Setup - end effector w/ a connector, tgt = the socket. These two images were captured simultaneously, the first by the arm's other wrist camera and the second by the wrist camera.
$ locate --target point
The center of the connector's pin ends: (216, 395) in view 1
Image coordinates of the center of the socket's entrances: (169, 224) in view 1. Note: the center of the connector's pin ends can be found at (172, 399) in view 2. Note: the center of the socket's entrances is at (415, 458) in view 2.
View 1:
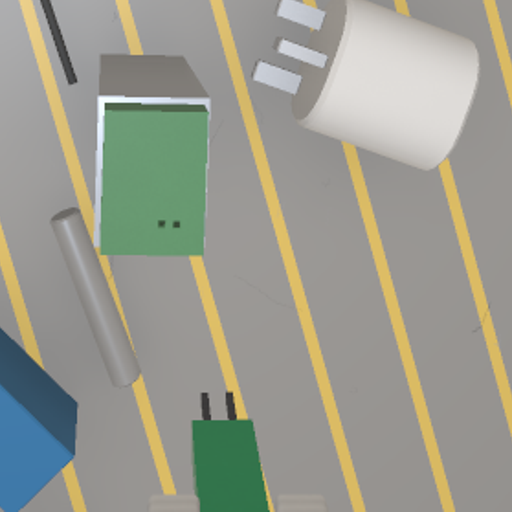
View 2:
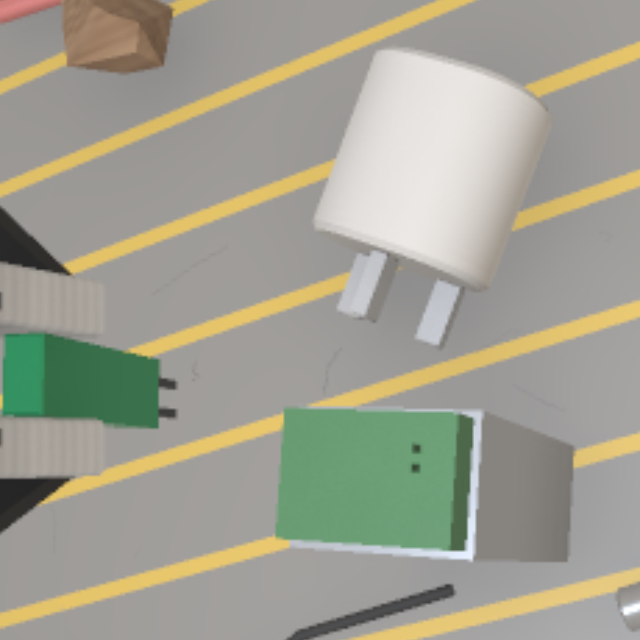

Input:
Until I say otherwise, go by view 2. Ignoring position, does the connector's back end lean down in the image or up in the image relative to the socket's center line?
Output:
down

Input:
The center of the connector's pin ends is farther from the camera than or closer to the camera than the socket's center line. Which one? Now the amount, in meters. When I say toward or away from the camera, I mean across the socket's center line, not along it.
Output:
farther, 0.0028 m

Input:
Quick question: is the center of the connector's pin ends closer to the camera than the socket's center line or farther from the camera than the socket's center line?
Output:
farther

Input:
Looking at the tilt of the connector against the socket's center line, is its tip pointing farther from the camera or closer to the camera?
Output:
farther
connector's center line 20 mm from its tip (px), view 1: (230, 499)
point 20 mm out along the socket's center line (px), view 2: (375, 448)
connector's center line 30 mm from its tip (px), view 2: (45, 377)
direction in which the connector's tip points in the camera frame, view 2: [0.29, 0.04, 0.96]
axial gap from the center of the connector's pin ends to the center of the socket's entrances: 0.0811 m
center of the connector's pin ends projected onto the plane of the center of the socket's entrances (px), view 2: (401, 453)
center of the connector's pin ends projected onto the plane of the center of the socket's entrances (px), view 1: (172, 212)

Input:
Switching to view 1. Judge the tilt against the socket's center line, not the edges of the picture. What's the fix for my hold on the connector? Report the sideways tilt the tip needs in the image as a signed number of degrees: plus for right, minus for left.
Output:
-4°
